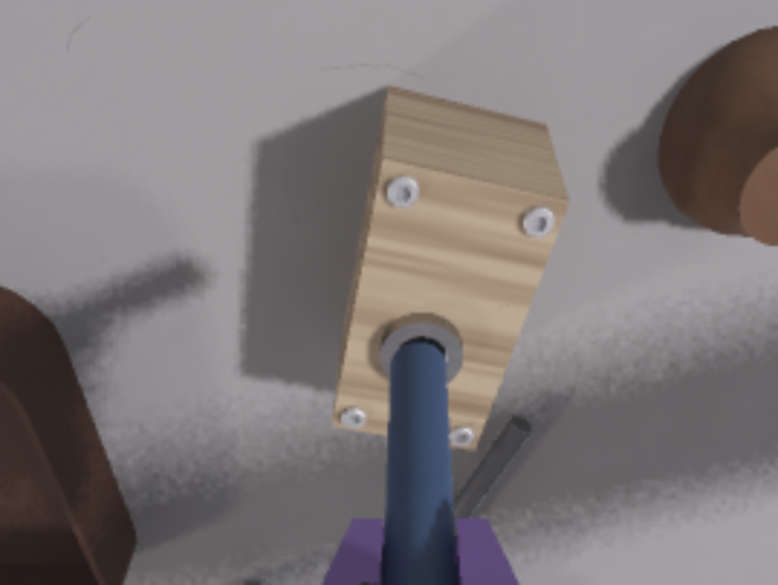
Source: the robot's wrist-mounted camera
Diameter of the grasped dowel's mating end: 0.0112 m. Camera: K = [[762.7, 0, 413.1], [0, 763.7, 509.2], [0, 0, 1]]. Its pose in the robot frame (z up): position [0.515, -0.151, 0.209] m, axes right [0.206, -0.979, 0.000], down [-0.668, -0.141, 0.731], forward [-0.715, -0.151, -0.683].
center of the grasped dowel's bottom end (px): (418, 366)
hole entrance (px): (421, 358)
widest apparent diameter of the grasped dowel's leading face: 56 px
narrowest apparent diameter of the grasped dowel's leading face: 46 px
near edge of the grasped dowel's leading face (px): (418, 342)
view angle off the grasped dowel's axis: 36°
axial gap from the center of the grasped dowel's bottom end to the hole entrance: 34.9 mm
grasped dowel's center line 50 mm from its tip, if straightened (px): (419, 560)
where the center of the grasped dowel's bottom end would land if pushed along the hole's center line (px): (417, 275)
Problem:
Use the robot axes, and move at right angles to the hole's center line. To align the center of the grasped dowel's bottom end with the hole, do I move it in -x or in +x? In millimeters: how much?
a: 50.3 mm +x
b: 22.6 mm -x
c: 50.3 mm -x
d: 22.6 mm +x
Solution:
b
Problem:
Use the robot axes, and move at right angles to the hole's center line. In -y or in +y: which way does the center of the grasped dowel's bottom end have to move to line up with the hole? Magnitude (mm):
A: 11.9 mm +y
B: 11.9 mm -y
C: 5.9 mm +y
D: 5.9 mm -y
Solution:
D
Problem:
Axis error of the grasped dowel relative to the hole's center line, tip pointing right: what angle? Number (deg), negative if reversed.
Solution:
0
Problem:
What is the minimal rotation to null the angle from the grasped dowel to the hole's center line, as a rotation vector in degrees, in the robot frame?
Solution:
[0, 0, 0]
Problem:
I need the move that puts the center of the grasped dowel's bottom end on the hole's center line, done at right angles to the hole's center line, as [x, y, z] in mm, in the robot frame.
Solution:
[-22.6, -5.9, 0.0]
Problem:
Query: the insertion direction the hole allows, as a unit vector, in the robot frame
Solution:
[0.00, 0.00, -1.00]
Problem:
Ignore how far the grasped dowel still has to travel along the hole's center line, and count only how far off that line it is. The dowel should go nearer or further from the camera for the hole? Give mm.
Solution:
Further, 23.3 mm.
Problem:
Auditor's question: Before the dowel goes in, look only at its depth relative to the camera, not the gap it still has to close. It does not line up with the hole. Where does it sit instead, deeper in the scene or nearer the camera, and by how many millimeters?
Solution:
Nearer the camera, 23.3 mm
